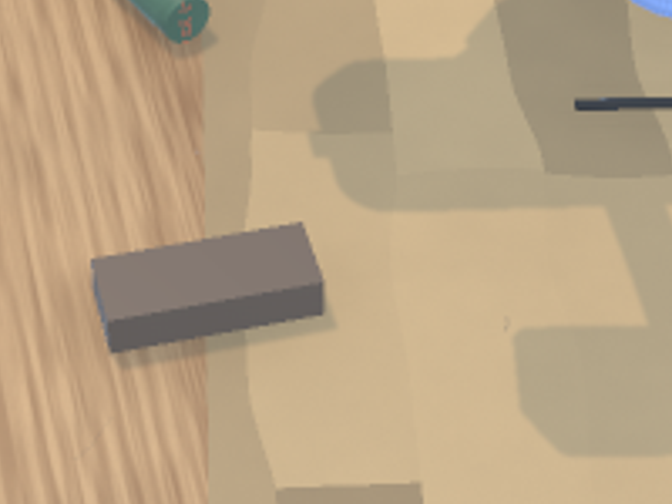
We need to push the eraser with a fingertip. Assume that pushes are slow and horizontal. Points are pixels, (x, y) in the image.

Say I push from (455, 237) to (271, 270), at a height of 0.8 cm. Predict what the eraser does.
It slides along with almost no turn.
